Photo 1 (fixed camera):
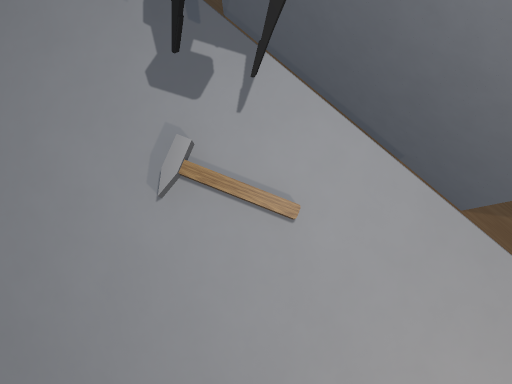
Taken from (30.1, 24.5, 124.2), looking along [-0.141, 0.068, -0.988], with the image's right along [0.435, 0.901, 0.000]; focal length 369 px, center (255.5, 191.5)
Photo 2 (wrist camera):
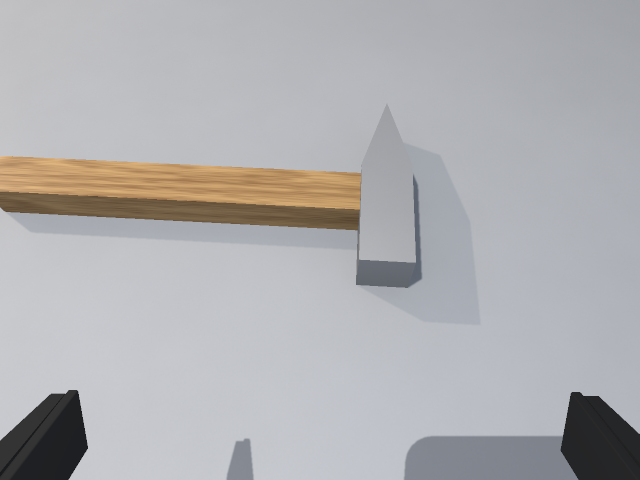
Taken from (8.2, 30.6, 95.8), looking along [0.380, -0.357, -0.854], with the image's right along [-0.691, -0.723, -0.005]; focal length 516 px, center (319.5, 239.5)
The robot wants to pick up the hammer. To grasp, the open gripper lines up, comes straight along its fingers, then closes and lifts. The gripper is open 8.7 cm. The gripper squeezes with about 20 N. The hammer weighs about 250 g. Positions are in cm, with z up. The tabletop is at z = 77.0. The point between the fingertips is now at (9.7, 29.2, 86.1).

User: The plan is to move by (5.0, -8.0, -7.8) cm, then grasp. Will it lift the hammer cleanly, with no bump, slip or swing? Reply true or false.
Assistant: true
